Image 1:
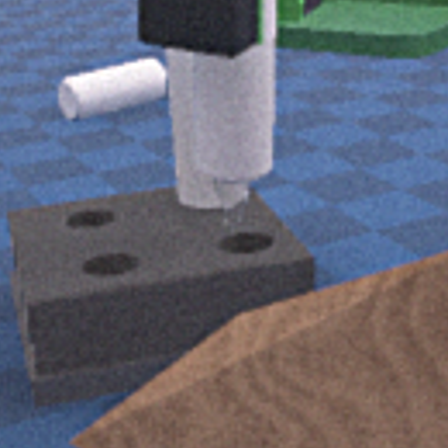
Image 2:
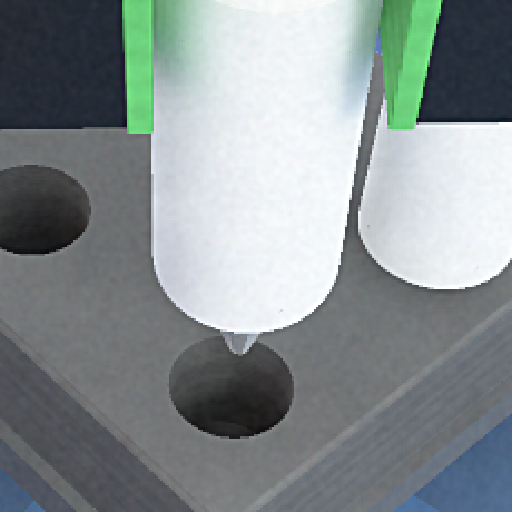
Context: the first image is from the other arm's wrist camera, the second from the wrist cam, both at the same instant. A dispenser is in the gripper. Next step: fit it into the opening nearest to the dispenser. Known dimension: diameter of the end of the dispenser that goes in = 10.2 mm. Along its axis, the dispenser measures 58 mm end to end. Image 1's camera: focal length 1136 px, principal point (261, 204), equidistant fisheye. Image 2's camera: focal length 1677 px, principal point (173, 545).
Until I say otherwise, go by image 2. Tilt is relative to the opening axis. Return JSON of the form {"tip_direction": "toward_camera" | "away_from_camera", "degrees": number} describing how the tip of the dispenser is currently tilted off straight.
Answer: {"tip_direction": "away_from_camera", "degrees": 7}

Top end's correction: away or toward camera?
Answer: away

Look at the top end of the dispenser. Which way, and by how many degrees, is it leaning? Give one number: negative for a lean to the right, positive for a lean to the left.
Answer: +2°

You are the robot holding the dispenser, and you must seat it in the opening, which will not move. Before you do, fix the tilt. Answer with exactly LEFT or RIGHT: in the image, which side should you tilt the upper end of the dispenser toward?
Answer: RIGHT

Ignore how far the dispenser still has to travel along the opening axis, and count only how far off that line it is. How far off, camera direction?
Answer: 3.5 mm too far from the camera.

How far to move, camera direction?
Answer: 3.5 mm toward the camera.
